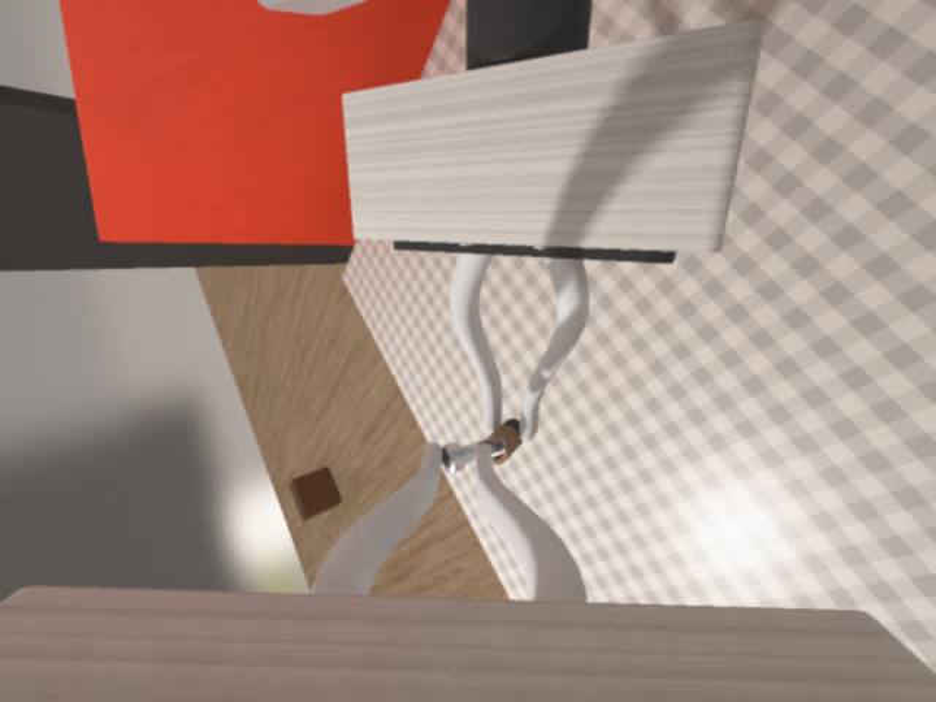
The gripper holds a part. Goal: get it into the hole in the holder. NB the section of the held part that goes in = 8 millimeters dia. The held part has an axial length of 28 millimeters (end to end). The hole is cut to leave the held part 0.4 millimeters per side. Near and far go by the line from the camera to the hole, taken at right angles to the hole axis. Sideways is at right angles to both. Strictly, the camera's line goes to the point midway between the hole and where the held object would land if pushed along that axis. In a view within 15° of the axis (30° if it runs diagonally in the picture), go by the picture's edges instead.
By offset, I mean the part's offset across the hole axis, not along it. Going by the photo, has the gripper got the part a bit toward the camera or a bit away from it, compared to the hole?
A bit toward the camera, 12.9 mm.
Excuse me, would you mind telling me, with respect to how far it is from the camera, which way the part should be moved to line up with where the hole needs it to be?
Farther from the camera
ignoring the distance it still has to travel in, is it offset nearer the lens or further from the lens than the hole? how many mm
nearer the lens, 12.9 mm
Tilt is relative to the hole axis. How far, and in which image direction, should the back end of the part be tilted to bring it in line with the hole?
25° to the right
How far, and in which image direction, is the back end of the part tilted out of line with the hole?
25° to the left
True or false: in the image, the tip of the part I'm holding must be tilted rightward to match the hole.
False
